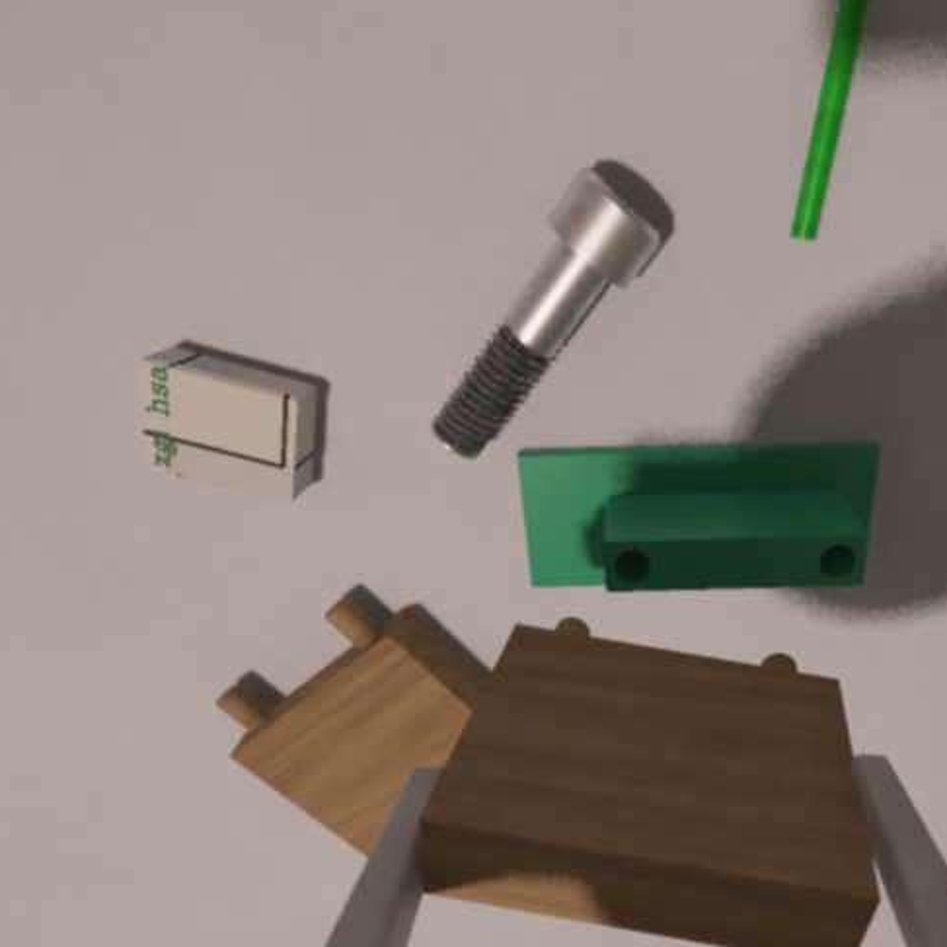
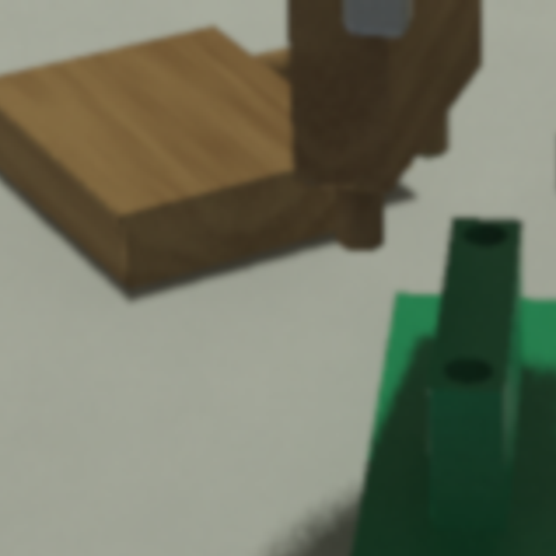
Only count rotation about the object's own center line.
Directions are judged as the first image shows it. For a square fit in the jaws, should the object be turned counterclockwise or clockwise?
Counterclockwise

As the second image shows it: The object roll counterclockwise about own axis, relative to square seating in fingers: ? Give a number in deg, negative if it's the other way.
-9

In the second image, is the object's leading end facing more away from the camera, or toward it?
Away
